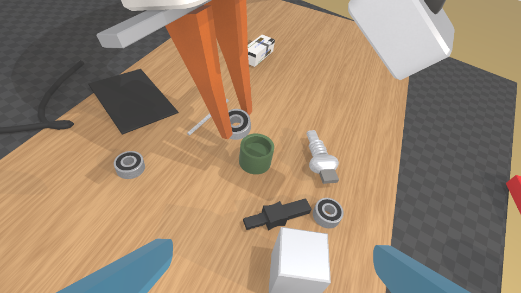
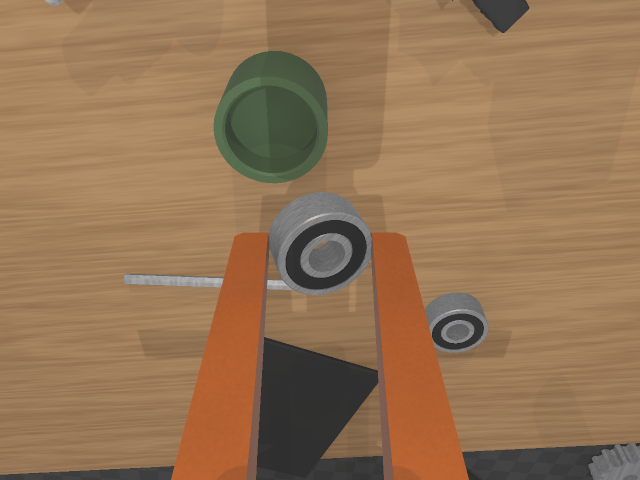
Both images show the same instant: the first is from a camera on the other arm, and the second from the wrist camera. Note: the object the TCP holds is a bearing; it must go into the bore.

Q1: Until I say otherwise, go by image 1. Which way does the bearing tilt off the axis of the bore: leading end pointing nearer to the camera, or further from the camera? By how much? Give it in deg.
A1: 16° further
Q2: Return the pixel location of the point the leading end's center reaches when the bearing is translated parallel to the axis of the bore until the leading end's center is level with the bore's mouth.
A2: x=235, y=146
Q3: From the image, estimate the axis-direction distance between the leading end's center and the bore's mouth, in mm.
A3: 21.5
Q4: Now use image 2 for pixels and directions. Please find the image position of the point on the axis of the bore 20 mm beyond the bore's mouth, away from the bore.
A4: x=263, y=172
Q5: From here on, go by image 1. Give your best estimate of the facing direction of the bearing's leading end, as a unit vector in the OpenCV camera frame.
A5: [0.01, 0.46, 0.89]
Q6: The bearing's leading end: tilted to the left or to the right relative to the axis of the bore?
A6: Right
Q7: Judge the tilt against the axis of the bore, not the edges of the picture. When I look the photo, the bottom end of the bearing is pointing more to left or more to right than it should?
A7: right
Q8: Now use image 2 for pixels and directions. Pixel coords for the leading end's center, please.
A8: x=314, y=233
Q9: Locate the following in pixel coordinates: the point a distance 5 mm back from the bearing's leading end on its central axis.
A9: x=321, y=246
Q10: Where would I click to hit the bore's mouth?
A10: x=270, y=133
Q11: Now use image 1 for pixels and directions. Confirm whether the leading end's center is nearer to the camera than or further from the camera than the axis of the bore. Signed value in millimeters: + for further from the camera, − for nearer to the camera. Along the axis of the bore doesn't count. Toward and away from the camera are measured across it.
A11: -3.8
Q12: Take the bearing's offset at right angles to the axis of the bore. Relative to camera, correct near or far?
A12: Far
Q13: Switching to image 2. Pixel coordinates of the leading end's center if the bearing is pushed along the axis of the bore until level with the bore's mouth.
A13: x=315, y=186
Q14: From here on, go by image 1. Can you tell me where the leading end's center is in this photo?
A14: x=236, y=127
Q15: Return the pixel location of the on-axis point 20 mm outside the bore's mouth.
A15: x=260, y=128
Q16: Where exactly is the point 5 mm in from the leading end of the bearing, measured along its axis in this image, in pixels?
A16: x=236, y=123
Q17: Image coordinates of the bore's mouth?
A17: x=257, y=145
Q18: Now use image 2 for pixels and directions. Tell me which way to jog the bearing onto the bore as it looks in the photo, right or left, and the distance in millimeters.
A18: Left, 12.4 millimeters
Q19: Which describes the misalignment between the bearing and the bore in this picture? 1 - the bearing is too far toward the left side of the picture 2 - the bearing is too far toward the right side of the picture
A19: 2
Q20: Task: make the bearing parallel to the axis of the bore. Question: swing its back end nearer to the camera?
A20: No
